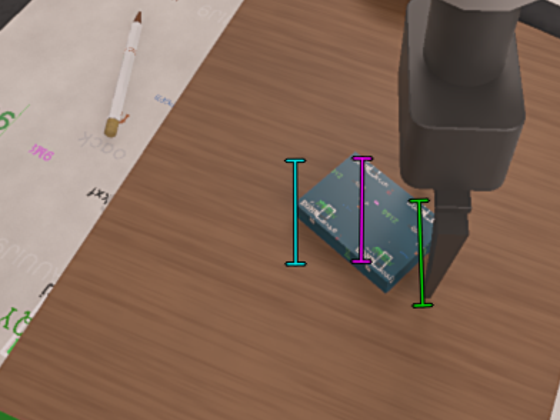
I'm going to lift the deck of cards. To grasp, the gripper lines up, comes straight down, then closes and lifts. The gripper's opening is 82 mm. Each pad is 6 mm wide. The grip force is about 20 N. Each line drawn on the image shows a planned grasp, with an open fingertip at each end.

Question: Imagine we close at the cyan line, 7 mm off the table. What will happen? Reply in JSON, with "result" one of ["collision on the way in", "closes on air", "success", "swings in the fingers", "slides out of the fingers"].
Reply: {"result": "slides out of the fingers"}
